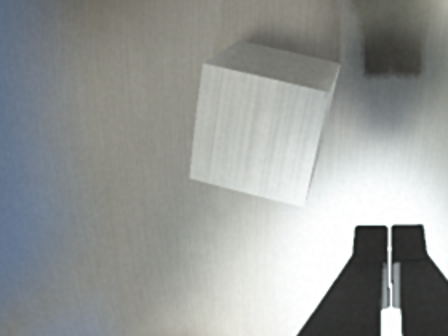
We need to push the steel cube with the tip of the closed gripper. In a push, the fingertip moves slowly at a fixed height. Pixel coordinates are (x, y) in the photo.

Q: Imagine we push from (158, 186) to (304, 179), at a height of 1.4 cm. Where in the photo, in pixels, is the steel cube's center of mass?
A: (267, 117)

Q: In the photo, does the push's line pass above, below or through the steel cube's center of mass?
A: Below it

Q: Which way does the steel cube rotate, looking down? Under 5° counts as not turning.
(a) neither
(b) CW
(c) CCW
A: c
